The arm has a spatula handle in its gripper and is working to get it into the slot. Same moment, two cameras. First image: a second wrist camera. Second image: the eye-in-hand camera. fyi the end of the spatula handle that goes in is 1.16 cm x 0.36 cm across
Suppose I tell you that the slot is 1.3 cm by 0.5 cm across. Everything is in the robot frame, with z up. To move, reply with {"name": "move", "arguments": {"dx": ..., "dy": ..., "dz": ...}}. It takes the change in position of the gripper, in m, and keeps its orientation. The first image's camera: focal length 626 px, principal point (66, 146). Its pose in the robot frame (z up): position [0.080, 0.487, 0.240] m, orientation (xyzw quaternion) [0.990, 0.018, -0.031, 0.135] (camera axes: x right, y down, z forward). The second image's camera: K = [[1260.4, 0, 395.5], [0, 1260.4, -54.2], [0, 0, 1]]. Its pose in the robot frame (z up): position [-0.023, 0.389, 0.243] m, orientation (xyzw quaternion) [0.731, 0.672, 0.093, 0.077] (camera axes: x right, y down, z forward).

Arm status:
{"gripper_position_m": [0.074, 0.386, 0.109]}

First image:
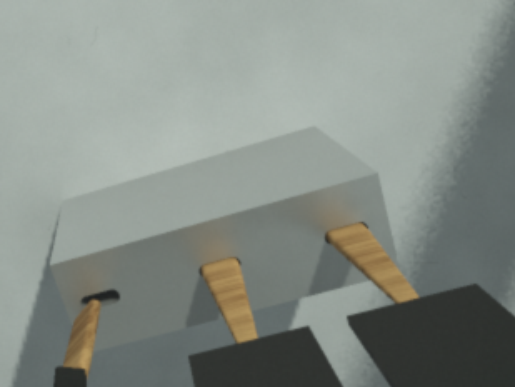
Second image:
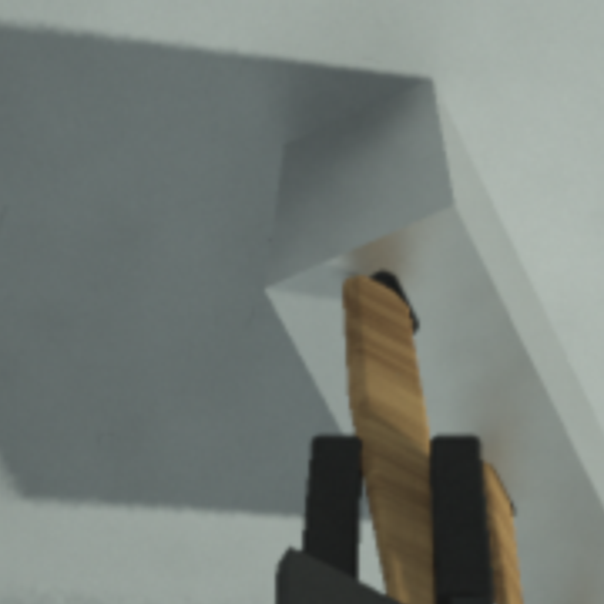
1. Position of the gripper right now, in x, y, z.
[0.074, 0.386, 0.109]

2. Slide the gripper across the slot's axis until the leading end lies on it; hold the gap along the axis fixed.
{"name": "move", "arguments": {"dx": 0.004, "dy": 0.003, "dz": 0.000}}

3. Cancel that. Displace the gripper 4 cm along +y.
{"name": "move", "arguments": {"dx": 0.000, "dy": 0.040, "dz": 0.000}}
